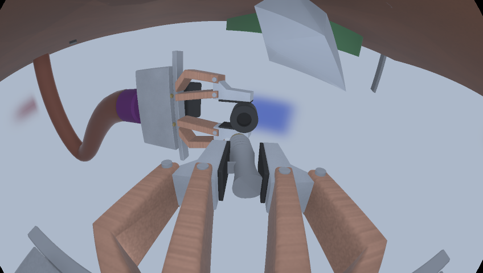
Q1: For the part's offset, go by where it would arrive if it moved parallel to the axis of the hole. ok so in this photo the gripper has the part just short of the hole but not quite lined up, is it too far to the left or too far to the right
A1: too far to the left
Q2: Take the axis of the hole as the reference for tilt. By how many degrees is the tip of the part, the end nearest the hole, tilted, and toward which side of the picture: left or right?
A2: 9° to the left
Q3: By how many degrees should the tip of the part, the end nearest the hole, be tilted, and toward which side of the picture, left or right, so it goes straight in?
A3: 9° to the right
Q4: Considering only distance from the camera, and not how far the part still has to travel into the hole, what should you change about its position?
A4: Move it closer to the camera
